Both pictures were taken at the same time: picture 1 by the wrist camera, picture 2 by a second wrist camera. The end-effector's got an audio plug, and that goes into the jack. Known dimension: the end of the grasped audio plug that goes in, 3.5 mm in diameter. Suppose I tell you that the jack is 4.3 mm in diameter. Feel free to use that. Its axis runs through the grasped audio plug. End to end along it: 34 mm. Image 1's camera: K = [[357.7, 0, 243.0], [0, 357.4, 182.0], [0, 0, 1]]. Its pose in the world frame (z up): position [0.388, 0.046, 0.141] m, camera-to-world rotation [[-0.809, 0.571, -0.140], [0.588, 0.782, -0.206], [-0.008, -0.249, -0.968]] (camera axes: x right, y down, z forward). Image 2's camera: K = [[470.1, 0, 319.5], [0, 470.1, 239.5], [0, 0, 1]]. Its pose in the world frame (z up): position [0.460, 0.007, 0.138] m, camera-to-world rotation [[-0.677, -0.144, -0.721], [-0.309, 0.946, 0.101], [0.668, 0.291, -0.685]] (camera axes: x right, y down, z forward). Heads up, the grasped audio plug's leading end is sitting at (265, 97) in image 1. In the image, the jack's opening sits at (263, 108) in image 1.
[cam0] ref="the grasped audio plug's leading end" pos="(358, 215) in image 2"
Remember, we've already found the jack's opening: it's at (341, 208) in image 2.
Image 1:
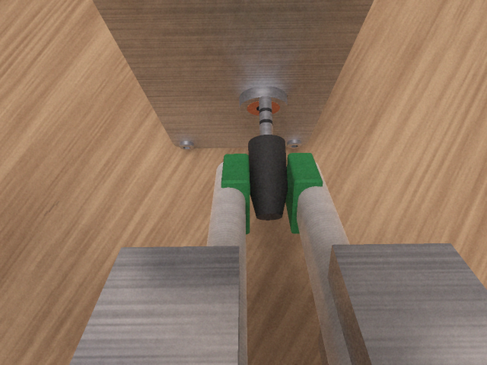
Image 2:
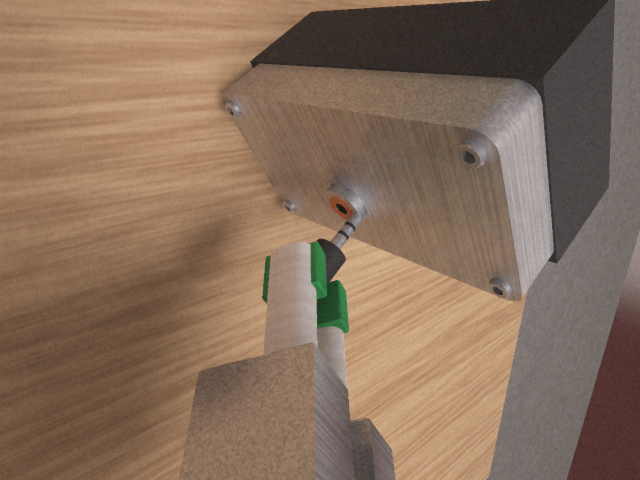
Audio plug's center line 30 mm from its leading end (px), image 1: (268, 201)
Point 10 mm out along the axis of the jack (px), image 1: (264, 140)
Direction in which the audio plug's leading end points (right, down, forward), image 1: [-0.01, -0.94, 0.35]
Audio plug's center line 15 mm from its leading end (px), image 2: (329, 253)
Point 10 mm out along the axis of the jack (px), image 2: (320, 231)
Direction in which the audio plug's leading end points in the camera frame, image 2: [0.57, -0.71, 0.40]
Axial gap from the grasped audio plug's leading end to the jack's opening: 0.3 mm
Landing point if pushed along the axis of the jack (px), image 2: (359, 215)
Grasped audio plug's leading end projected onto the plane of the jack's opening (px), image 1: (265, 96)

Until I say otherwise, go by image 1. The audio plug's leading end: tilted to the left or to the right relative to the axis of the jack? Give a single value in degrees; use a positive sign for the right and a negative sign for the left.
0

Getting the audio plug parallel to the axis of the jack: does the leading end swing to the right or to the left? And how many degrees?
0 degrees

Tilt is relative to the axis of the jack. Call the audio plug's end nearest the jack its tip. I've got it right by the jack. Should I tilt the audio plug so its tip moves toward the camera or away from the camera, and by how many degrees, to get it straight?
Tip toward the camera, 6°

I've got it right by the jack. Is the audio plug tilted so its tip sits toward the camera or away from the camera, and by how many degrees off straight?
Tip away from the camera, 6°

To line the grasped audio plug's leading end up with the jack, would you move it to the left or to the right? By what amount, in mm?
Left, 0.6 mm

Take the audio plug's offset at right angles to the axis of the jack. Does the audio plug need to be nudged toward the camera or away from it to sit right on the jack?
Away from it

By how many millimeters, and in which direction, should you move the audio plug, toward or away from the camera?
7.1 mm away from the camera

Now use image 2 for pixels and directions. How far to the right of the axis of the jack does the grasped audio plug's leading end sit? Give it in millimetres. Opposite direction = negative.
5.0

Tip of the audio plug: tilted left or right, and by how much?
Left by 4°

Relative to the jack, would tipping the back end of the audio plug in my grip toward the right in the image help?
No
